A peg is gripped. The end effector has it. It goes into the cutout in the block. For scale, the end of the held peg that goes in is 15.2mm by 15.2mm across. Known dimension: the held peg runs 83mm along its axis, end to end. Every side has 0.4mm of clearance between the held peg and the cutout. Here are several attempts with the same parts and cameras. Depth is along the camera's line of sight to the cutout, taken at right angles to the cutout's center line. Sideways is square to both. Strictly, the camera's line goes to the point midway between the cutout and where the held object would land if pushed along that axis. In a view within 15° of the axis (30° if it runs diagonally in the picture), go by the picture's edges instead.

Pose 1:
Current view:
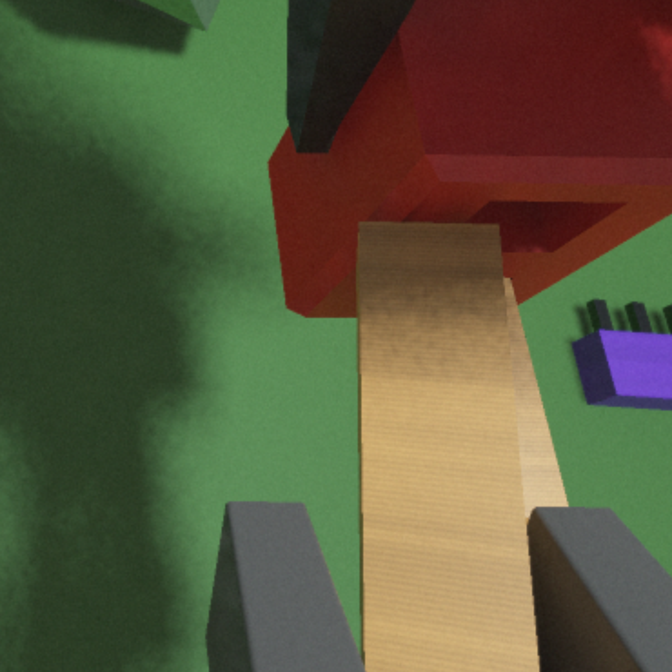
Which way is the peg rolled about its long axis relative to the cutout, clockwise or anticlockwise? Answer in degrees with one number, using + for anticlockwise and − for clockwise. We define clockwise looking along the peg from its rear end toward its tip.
18

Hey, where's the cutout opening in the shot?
(523, 228)

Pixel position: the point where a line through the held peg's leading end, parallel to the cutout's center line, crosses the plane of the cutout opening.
(419, 236)

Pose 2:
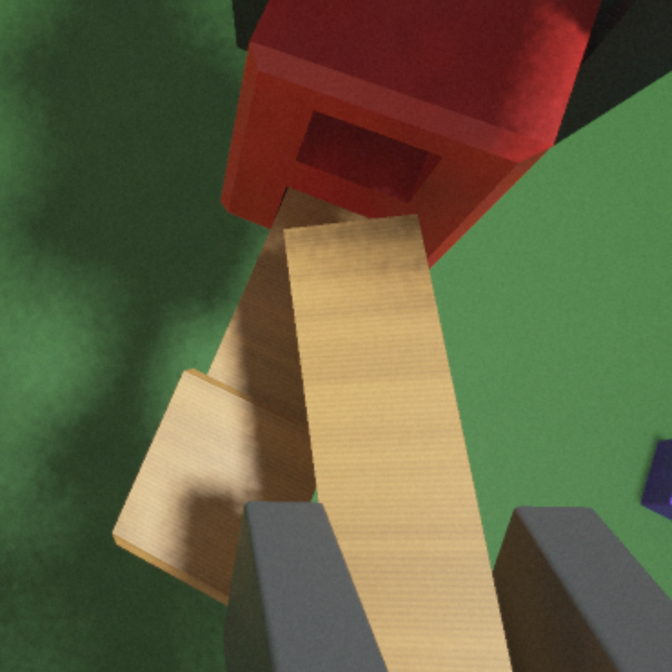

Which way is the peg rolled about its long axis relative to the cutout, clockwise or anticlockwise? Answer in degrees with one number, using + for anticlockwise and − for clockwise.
13

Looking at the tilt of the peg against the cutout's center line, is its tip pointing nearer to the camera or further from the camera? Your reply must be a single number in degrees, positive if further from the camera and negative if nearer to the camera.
2

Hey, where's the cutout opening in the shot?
(362, 158)

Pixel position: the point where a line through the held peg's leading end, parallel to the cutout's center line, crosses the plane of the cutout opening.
(381, 166)

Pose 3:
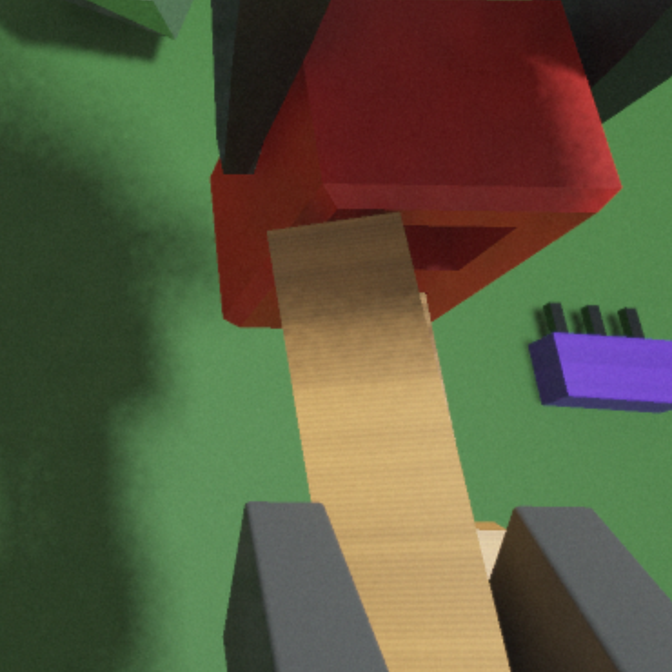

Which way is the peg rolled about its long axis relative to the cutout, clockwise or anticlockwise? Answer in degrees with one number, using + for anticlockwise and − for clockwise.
19

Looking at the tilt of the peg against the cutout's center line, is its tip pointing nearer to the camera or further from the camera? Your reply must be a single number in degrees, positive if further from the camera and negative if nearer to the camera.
-2

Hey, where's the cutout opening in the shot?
(425, 249)

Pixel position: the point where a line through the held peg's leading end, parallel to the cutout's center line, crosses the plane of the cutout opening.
(331, 234)

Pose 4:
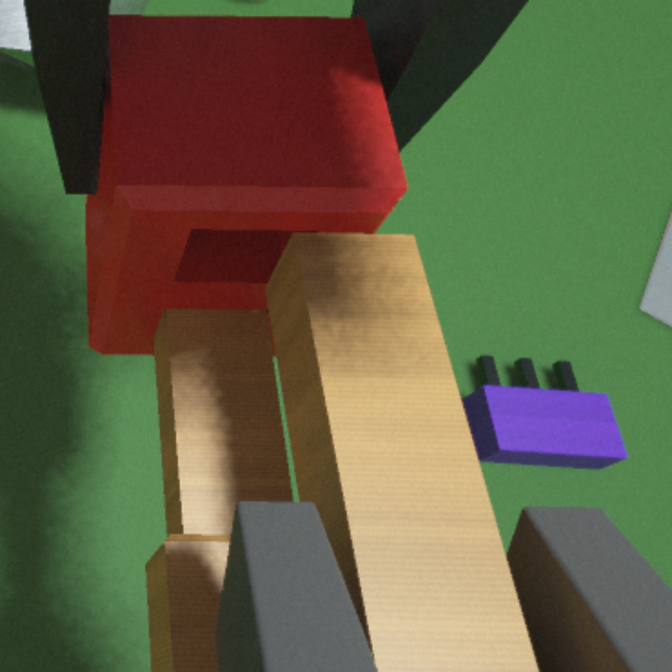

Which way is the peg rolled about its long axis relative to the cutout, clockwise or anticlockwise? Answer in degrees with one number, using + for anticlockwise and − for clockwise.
-1

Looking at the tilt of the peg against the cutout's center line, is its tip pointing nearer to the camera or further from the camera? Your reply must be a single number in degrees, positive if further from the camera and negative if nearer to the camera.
4

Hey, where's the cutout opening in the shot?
(241, 257)

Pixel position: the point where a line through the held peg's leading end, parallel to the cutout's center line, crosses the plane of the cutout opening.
(334, 258)

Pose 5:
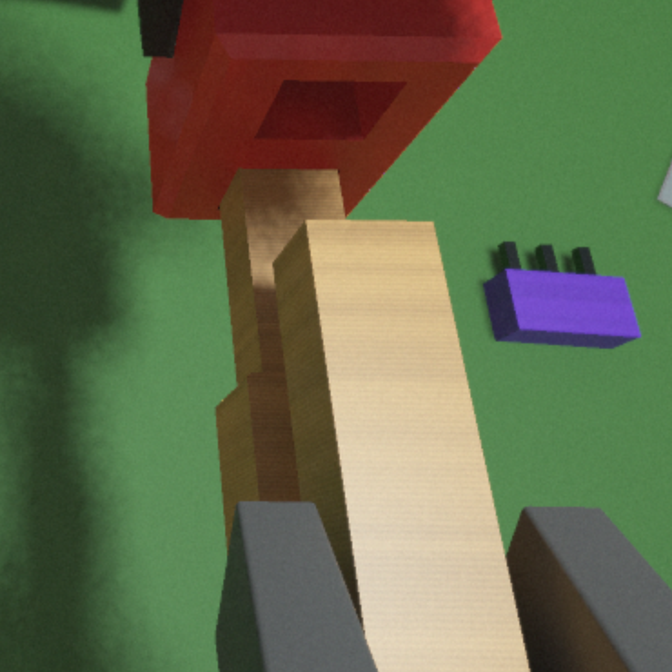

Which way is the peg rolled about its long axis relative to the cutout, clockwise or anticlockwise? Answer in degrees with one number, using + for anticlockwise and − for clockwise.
0

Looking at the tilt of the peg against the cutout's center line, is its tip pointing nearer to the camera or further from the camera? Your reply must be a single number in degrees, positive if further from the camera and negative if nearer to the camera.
0

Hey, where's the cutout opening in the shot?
(326, 112)

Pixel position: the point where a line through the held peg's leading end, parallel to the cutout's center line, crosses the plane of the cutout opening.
(326, 112)

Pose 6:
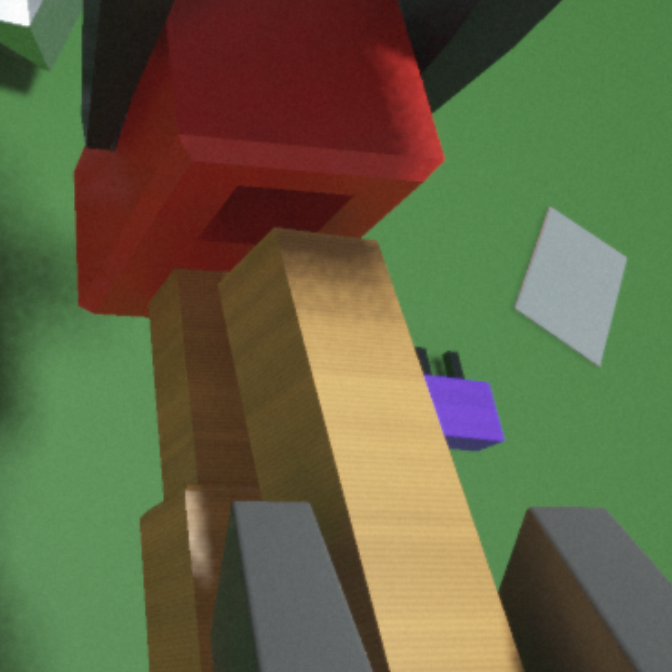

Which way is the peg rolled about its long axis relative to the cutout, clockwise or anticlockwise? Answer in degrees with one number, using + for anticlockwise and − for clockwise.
-8

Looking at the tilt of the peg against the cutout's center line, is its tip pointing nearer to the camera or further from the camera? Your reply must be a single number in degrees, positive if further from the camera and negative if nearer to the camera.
3

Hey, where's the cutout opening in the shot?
(271, 218)

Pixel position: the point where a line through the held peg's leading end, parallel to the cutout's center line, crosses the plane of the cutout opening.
(287, 219)

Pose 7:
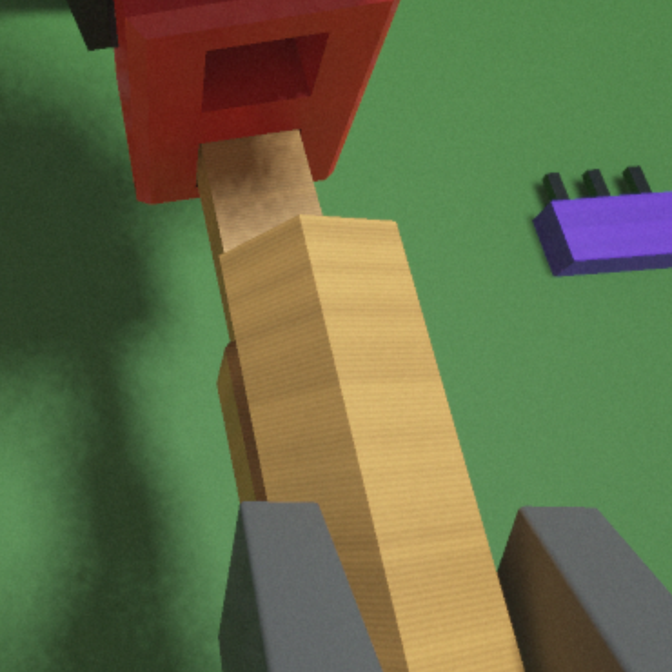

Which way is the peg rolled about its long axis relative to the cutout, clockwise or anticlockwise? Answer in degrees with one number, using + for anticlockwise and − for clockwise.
-32

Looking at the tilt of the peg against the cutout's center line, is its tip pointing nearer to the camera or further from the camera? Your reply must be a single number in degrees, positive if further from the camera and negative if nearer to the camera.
-5

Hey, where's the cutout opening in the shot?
(261, 74)

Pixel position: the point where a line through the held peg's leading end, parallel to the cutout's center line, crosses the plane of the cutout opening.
(261, 74)

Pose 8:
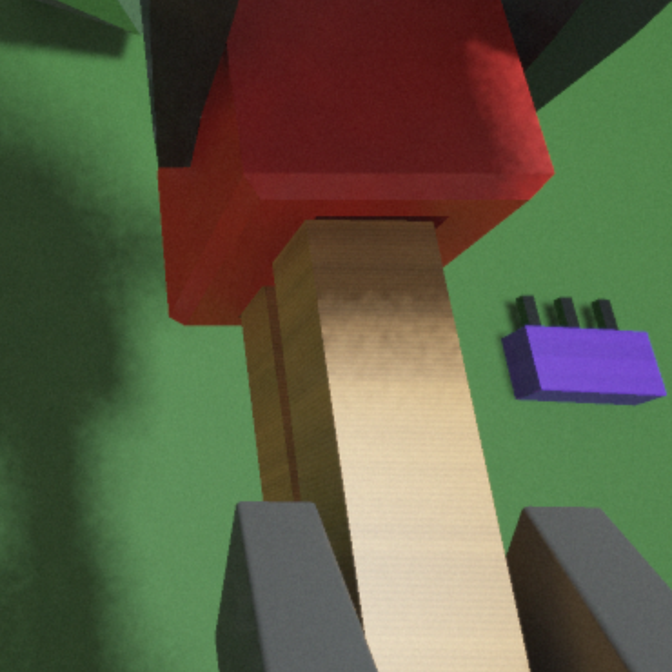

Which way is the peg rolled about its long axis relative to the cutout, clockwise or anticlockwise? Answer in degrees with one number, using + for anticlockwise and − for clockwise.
0

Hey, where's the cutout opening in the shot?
(360, 240)

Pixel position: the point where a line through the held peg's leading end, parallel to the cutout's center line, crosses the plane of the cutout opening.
(347, 241)
